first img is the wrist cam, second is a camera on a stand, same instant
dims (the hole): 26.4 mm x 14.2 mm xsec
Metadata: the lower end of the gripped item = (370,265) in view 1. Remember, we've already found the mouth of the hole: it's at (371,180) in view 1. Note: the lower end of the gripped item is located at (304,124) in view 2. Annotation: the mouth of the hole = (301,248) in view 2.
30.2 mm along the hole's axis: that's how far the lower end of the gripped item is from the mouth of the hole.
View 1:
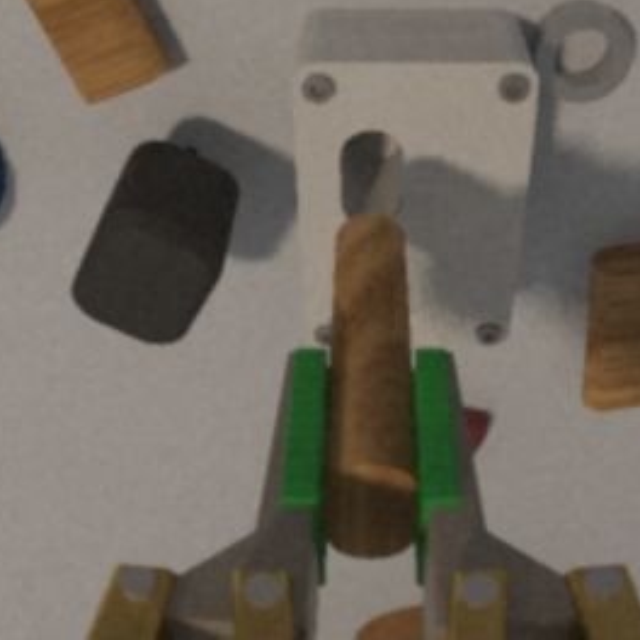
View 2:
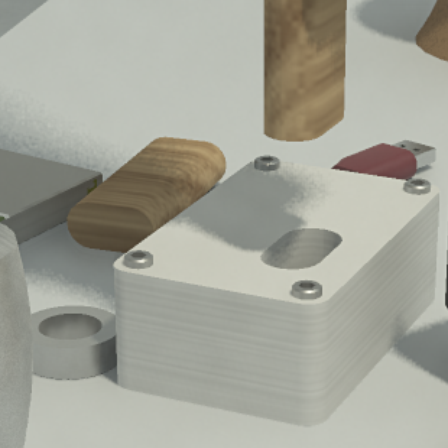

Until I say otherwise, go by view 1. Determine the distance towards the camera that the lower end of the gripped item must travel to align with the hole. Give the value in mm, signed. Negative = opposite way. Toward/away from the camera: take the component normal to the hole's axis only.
-0.3
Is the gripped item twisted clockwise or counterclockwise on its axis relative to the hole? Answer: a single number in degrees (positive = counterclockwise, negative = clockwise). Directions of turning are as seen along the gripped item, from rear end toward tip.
0.0
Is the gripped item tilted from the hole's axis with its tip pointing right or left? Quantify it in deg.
0.1° left
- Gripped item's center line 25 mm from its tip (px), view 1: (370,356)
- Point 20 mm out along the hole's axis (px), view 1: (371,235)
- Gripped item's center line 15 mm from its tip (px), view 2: (305,59)
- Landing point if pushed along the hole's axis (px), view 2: (302,248)
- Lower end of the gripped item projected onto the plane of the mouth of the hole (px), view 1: (370,179)
